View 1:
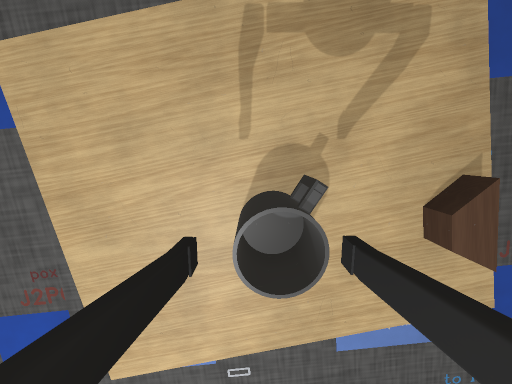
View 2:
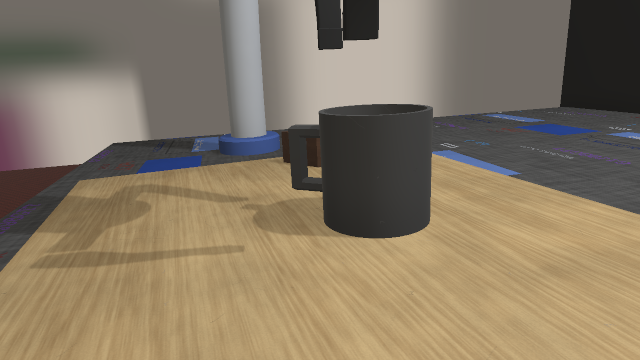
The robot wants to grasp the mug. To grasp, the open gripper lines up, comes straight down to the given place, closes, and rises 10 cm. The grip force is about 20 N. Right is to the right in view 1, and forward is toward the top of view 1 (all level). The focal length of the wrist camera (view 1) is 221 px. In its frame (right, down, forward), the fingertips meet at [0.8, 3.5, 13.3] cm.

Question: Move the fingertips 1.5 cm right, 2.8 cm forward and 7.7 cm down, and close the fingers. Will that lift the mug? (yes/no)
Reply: yes
